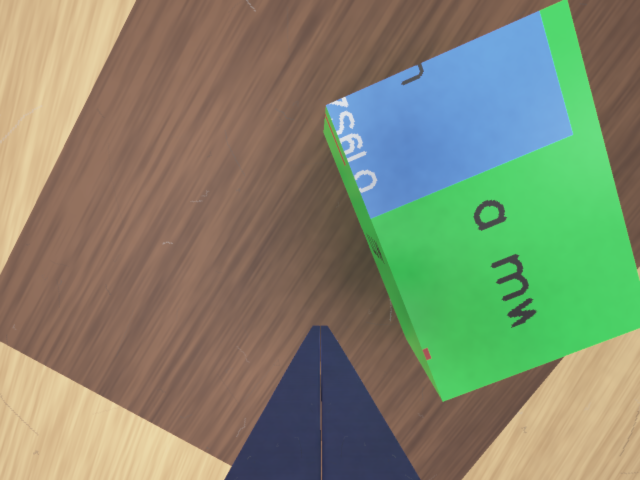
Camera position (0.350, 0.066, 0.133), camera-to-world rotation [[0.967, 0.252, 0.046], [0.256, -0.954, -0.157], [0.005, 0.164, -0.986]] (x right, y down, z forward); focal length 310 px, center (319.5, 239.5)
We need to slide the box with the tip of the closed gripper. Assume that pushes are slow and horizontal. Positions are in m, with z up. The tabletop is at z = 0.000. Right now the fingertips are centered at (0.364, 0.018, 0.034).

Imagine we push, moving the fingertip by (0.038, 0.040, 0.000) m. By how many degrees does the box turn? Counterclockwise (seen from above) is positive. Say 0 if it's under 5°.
7

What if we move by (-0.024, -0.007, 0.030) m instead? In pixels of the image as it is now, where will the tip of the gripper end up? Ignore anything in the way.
(216, 399)

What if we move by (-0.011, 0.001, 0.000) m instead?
(289, 328)

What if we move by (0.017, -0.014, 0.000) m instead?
(357, 388)

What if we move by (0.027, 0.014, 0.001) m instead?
(408, 321)
